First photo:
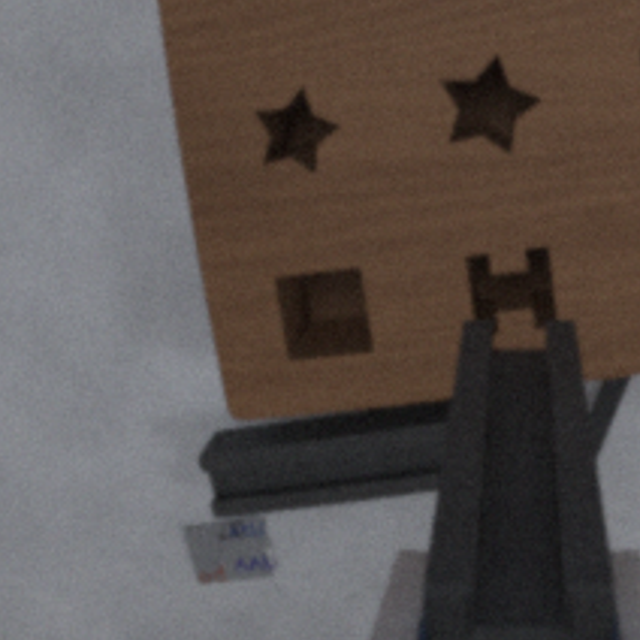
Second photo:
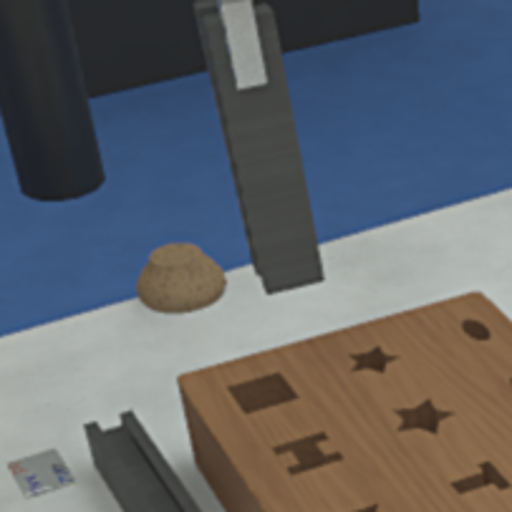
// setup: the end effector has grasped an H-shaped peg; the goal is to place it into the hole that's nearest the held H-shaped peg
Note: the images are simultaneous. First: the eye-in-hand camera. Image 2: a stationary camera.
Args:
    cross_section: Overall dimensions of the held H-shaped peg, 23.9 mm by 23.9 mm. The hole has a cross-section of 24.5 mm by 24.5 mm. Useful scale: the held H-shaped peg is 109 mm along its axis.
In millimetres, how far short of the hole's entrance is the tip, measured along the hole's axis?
85.3 mm
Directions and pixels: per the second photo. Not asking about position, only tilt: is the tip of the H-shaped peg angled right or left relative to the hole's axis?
right
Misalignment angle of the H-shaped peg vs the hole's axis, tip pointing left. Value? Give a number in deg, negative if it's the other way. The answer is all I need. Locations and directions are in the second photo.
-3
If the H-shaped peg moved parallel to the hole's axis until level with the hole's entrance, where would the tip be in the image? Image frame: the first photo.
[513, 279]
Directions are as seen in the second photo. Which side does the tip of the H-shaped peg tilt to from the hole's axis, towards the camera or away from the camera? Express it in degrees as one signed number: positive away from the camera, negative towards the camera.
-1
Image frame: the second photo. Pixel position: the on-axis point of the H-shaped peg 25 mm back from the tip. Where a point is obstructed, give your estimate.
[277, 220]
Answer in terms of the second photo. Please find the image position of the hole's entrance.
[307, 453]
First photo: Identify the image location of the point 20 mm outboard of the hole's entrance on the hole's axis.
[513, 309]
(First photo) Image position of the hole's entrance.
[512, 291]
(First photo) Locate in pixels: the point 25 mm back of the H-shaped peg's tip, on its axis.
[519, 415]
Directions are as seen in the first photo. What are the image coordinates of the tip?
[519, 370]
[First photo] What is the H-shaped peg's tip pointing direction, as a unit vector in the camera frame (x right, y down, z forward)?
[0.00, -0.23, 0.97]
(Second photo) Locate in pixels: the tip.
[289, 277]
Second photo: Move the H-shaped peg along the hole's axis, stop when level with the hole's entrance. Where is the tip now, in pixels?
[316, 451]
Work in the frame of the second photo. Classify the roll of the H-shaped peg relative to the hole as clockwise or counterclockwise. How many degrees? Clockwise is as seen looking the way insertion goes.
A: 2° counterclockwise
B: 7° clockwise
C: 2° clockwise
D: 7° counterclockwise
B
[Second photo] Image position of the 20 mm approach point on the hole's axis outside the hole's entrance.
[301, 414]
